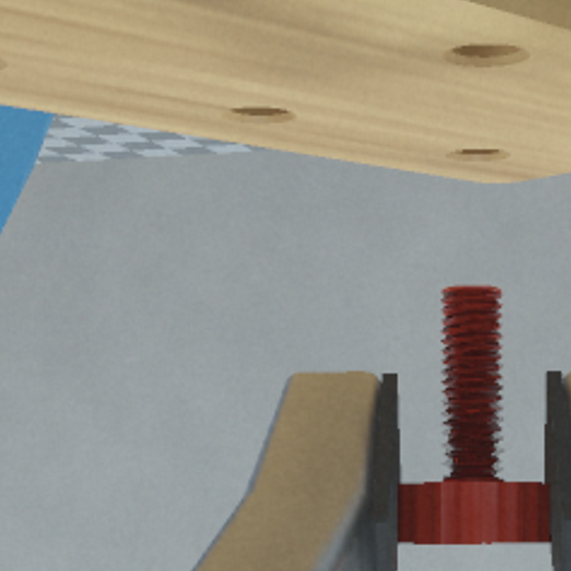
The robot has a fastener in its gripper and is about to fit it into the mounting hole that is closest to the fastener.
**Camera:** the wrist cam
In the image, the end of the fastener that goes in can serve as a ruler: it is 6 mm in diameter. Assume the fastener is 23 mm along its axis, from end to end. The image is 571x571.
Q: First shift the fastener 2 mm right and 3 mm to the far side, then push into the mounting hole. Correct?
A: No. Swing the fastener's tail end 3° to the far side, pivoting on its tip. Then make that move, and slide it straight in.
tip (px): (471, 289)
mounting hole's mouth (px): (486, 55)
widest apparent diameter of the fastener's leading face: 61 px
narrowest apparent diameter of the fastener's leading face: 10 px
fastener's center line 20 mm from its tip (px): (473, 504)
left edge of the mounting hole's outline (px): (449, 56)
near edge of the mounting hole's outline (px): (486, 46)
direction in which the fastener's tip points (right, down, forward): [-0.01, -0.98, 0.19]
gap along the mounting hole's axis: 23 mm
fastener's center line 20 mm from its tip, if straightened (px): (474, 504)
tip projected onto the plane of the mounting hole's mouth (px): (468, 49)
